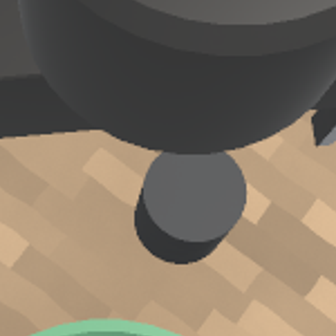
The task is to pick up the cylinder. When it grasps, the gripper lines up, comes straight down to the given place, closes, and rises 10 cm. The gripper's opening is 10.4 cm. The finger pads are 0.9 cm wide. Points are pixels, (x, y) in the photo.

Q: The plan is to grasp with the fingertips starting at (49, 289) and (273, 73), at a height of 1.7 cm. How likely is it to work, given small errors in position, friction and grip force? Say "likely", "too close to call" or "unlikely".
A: too close to call
